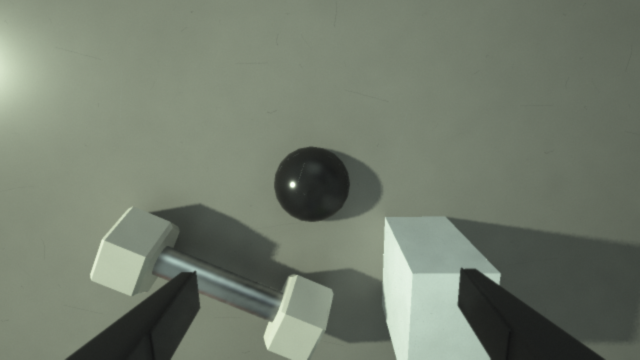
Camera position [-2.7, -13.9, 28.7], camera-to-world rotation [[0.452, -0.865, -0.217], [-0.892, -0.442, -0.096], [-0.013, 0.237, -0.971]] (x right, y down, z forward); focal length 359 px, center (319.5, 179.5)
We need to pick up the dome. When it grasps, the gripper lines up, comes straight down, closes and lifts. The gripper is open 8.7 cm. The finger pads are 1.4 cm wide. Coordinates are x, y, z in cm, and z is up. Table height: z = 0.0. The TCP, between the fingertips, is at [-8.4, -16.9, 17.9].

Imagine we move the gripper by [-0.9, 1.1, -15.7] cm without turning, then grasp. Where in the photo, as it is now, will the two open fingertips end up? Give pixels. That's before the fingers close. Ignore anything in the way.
[250, 183] and [364, 181]

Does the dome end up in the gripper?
No
